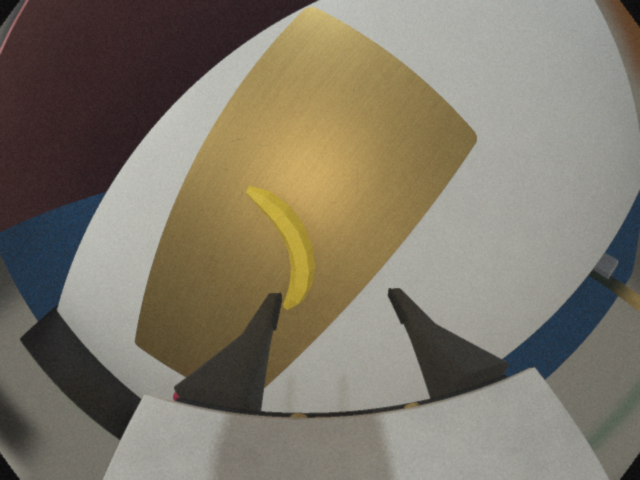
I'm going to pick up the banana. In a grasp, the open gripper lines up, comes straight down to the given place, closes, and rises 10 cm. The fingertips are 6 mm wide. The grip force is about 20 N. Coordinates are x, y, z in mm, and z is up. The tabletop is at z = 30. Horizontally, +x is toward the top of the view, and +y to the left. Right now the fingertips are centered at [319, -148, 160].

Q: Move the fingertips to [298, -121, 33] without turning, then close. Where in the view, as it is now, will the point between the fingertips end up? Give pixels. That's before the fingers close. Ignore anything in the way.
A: [302, 248]

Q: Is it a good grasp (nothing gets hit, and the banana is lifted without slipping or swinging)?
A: Yes.

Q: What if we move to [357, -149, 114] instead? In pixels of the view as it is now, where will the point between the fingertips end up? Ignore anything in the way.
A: [333, 213]

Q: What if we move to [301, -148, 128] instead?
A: [331, 291]

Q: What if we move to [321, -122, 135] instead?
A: [295, 272]
